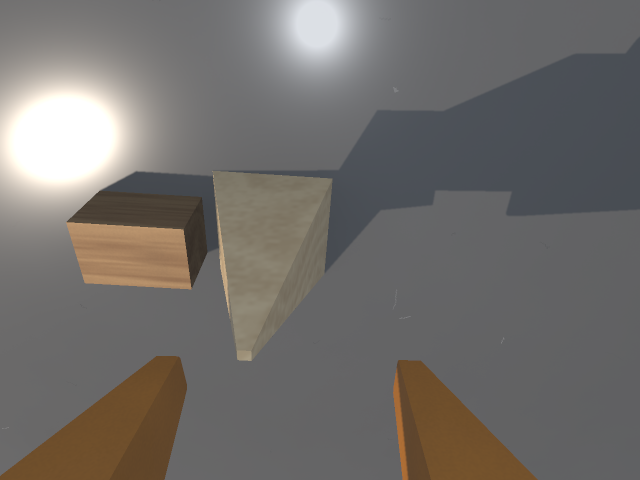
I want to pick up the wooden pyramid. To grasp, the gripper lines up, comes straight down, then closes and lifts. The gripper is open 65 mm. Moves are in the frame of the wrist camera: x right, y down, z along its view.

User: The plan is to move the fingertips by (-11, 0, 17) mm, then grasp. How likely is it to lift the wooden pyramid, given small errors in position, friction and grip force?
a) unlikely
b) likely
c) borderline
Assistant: a

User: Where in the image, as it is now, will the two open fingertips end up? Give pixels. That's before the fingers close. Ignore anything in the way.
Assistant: (169, 355) and (356, 358)

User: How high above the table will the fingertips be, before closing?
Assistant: 58 mm
